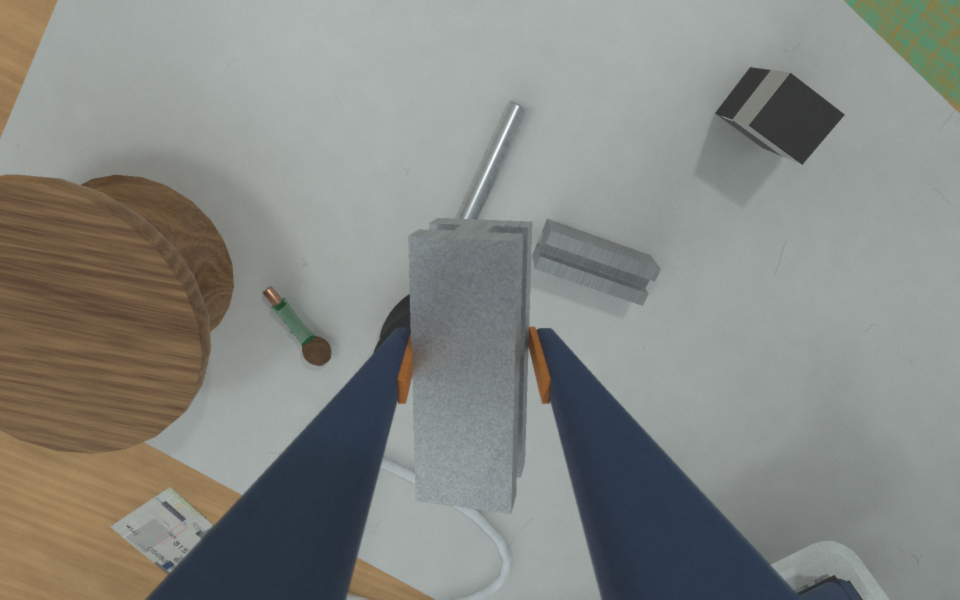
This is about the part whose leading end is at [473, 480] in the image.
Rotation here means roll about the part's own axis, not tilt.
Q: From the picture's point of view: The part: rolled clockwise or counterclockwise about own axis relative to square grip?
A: Clockwise

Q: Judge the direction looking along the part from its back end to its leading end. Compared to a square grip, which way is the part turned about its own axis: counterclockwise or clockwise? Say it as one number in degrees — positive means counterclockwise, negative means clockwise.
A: -12

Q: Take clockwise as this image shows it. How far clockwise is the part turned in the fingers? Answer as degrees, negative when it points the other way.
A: 12
